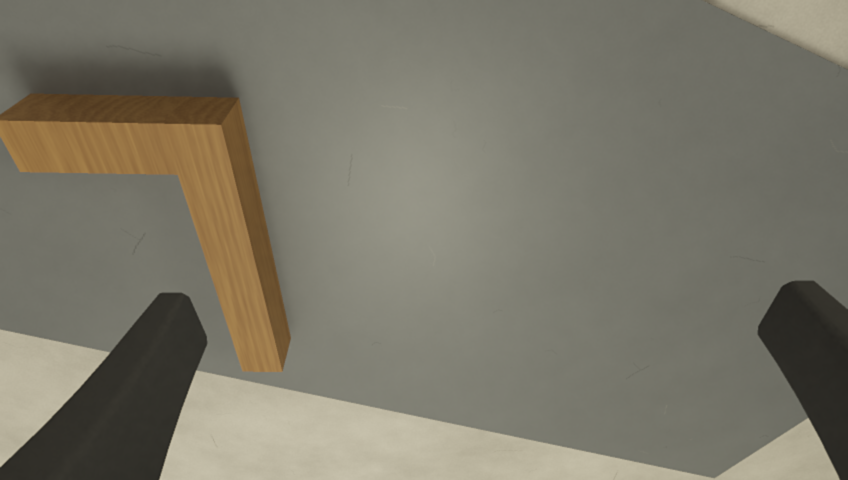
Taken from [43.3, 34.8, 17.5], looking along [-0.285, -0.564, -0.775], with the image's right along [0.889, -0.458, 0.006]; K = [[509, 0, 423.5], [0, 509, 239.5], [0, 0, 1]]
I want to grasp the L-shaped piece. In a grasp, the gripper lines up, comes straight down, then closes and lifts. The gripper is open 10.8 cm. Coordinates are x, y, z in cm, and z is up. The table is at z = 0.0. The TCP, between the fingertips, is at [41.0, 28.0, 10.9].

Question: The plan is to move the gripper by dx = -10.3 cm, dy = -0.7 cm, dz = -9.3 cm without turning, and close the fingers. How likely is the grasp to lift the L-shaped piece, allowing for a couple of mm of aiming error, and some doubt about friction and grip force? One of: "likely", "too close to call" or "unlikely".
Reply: likely

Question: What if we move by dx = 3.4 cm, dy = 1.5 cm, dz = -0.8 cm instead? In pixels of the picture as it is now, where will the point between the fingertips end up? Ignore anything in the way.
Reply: [634, 155]
